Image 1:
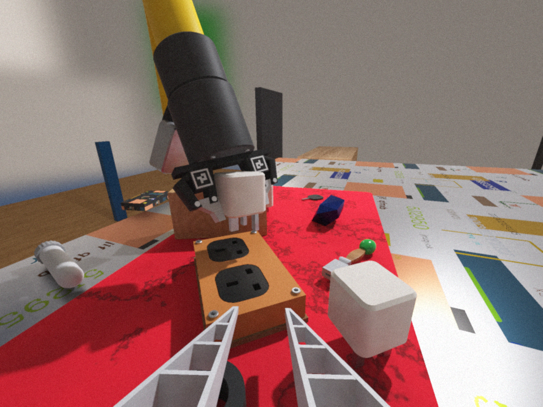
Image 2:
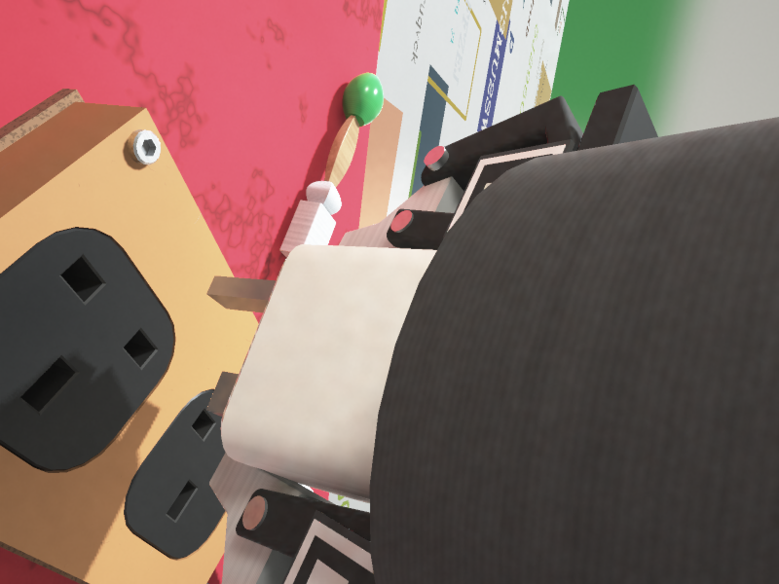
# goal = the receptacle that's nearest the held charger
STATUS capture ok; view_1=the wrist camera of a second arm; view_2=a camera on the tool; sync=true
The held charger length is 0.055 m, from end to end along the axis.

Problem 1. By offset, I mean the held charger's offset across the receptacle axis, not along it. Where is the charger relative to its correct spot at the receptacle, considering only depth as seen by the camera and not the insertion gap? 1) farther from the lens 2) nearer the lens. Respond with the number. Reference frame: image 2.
1
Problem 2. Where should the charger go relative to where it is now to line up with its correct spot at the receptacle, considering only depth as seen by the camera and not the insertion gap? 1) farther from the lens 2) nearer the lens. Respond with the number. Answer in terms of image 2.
2
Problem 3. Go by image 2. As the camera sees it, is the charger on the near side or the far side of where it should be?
the far side
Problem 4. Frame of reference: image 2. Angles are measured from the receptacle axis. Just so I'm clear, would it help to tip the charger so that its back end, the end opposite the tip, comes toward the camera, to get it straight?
No
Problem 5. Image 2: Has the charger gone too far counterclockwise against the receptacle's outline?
Yes
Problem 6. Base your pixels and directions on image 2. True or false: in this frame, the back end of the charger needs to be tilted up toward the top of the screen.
False
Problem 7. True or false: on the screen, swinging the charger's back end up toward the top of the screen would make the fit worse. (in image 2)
True
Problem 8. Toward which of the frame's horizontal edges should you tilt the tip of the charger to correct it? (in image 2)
Toward the top edge
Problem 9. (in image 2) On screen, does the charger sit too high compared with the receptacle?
Yes
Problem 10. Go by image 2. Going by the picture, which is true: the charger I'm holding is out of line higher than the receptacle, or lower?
higher
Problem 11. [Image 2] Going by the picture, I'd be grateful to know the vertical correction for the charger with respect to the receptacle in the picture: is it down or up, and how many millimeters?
Down, 8.0 mm
